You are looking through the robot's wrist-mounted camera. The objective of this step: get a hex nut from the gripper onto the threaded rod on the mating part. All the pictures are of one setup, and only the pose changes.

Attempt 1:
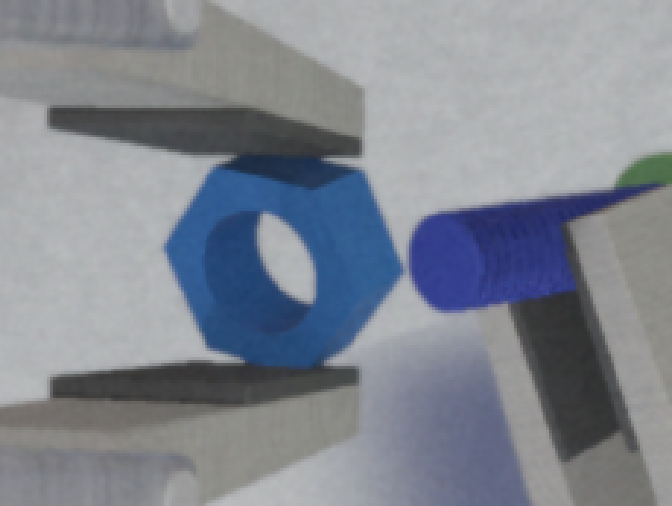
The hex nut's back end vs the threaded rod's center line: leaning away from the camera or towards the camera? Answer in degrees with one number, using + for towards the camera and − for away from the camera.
+17.1
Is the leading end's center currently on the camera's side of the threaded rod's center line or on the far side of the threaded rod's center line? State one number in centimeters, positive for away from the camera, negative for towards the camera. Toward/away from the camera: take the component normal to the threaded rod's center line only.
-0.05
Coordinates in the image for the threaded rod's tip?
(440, 263)

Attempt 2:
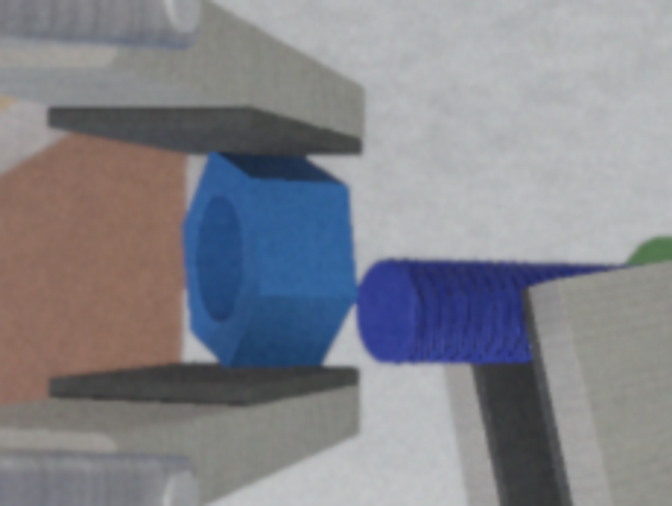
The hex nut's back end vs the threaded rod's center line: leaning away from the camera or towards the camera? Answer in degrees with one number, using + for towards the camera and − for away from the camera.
-6.0
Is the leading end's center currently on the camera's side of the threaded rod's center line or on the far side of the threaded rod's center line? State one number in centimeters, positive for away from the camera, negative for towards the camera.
-0.36
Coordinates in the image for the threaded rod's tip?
(381, 311)

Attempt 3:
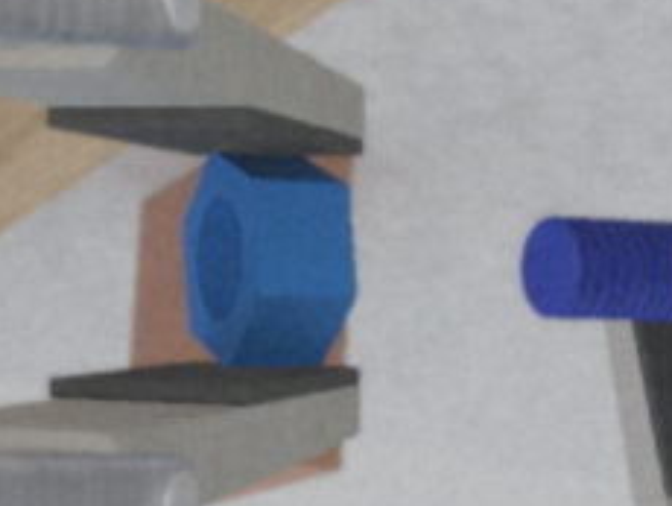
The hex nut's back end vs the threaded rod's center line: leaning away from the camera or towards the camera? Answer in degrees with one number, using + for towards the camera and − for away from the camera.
0.0
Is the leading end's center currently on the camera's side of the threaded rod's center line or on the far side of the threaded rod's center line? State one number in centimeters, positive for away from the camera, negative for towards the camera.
0.00
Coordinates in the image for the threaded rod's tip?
(546, 267)

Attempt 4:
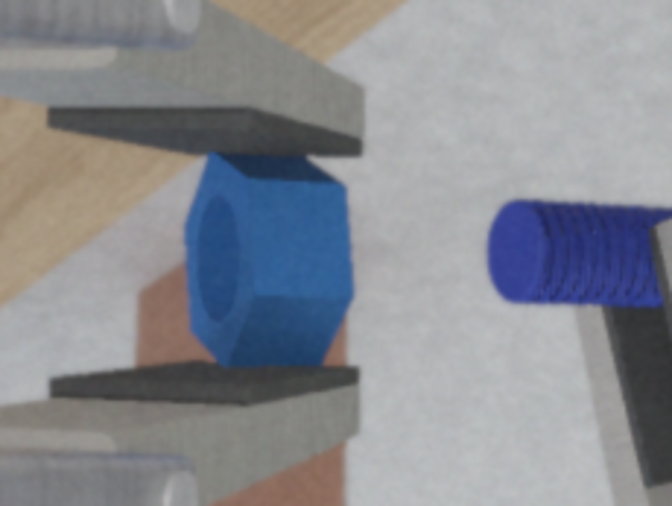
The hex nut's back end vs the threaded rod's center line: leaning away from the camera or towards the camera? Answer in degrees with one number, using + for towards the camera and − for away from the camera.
-1.8
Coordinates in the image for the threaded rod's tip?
(511, 251)

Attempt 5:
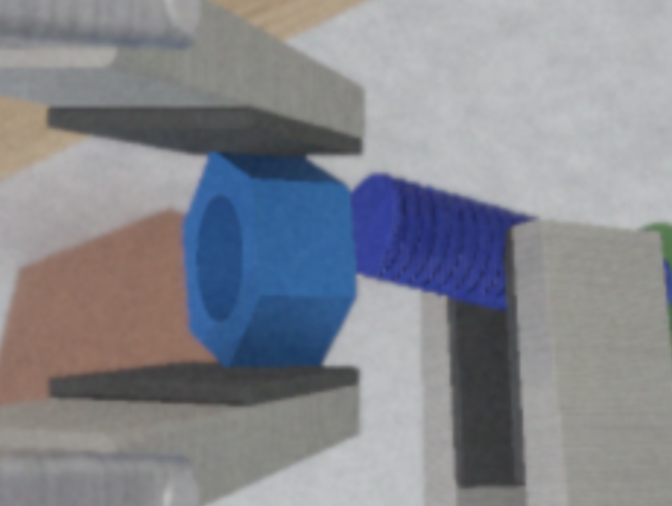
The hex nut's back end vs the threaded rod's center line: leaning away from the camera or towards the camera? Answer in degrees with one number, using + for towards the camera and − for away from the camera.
-3.1
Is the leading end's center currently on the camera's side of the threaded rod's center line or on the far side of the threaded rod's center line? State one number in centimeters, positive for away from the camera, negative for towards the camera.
-0.80
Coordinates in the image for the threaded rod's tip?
(364, 222)

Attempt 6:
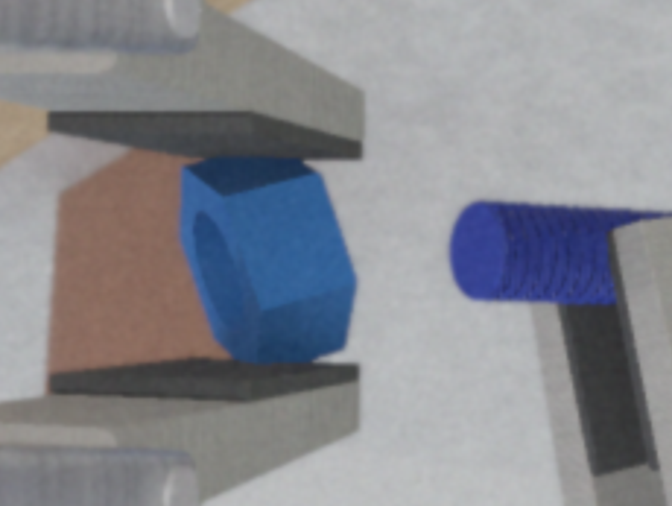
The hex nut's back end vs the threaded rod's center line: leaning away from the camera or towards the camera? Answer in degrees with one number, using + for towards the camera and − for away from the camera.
-7.2
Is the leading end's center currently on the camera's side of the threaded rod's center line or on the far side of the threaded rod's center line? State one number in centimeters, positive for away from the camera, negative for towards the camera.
-0.67
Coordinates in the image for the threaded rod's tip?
(473, 250)

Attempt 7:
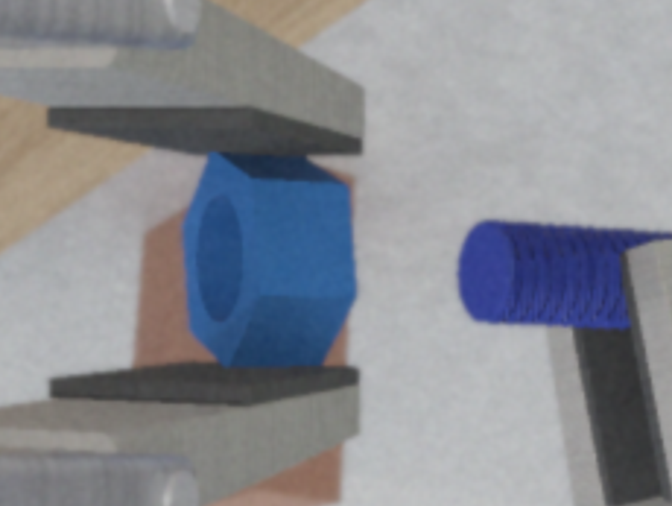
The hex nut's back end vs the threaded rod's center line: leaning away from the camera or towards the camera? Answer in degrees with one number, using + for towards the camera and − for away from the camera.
+0.2
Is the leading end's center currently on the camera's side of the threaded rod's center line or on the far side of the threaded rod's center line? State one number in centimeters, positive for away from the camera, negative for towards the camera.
-0.21
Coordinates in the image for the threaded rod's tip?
(480, 271)
